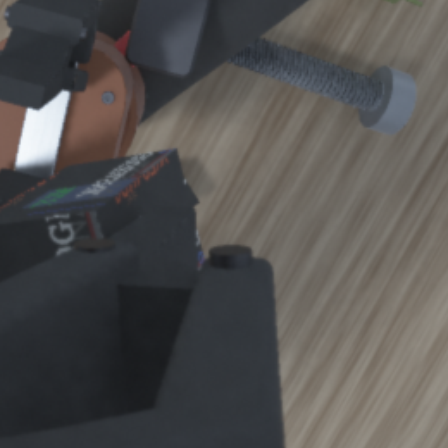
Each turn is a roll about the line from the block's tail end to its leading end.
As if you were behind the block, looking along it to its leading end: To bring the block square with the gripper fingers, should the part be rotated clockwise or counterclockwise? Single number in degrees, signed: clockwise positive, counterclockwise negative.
11

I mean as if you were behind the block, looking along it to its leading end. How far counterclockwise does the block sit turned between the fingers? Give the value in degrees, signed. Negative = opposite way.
11

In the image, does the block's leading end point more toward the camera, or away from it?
Away

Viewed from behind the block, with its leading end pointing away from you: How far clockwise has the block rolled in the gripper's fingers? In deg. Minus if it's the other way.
-11

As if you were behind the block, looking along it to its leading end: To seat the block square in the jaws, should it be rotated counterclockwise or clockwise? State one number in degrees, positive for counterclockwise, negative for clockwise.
-11
